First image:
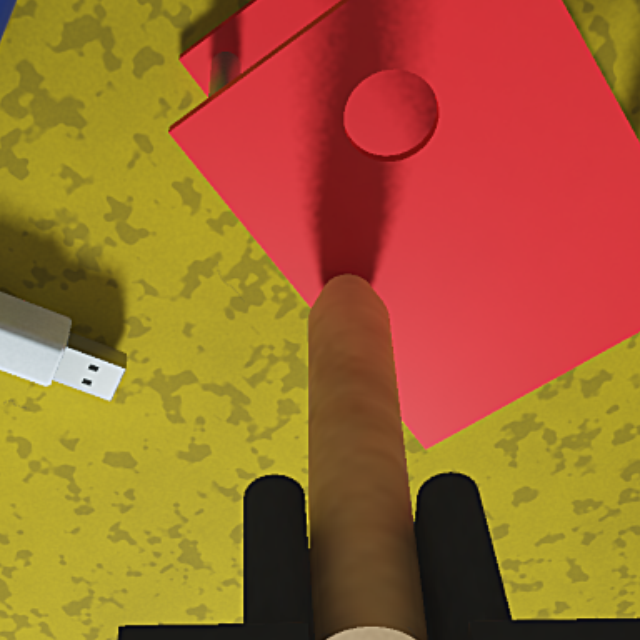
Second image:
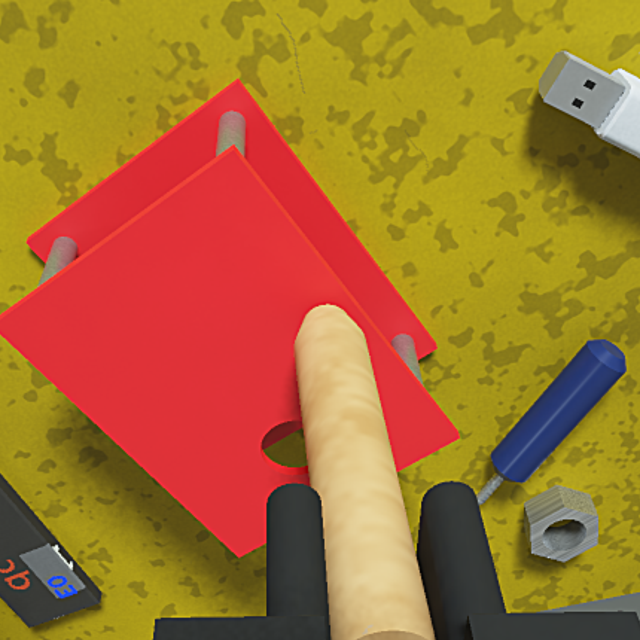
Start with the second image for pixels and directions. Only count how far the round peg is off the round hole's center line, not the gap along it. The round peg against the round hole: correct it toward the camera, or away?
away
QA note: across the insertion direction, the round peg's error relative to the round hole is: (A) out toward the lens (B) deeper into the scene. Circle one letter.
A
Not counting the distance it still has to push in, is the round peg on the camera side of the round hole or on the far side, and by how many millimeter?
On the camera side, 28 mm.
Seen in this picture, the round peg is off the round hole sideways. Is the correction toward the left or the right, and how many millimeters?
Toward the left, 7 mm
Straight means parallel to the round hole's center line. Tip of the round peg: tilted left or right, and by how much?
Left by 3°
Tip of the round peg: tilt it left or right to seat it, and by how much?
Right by 3°
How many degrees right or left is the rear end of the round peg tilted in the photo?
3° right.
